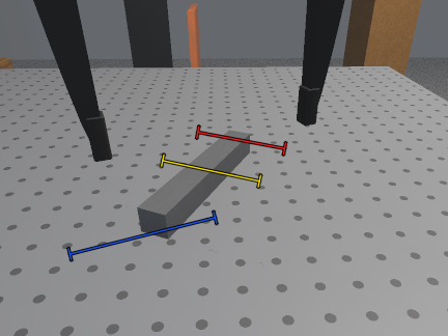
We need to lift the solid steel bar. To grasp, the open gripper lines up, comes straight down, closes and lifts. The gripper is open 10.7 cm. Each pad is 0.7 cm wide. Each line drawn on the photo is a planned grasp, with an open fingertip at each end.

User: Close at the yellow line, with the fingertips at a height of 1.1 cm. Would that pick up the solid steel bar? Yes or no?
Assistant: Yes
